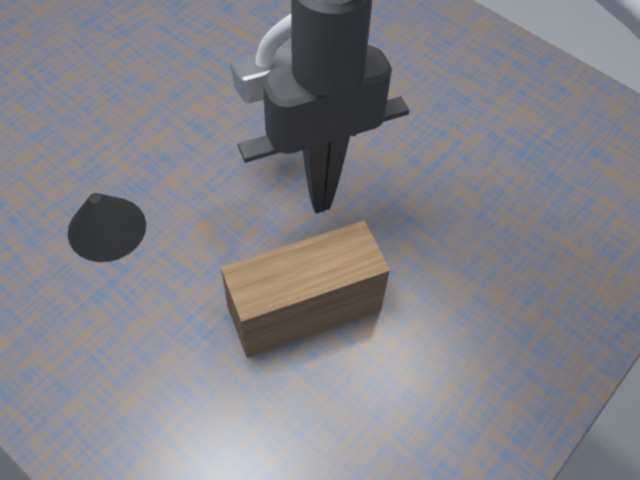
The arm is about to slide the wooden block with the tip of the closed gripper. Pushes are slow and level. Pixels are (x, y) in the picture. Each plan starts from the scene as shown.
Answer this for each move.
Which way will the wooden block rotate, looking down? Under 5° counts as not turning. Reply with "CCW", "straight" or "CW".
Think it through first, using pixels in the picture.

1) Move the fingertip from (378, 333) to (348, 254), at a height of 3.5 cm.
Center of mass: (305, 289)
Looking along the push, its line passes 4.5 cm right of the center of mass.
Pushing on the right turns it counterclockwise.
Answer: CCW

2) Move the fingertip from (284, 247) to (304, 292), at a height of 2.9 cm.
Center of mass: (305, 289)
The line of the push goes through the center of mass.
That leaves almost no lever to turn it.
Answer: straight

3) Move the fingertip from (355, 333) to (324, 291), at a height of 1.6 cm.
Center of mass: (305, 289)
Looking along the push, its line passes 1.9 cm right of the center of mass.
Pushing on the right turns it counterclockwise.
Answer: CCW

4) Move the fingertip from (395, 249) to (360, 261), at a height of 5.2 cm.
Center of mass: (305, 289)
The line of the push goes through the center of mass.
That leaves almost no lever to turn it.
Answer: straight

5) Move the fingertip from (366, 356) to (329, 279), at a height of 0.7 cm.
Center of mass: (305, 289)
Looking along the push, its line passes 3.0 cm right of the center of mass.
Pushing on the right turns it counterclockwise.
Answer: CCW
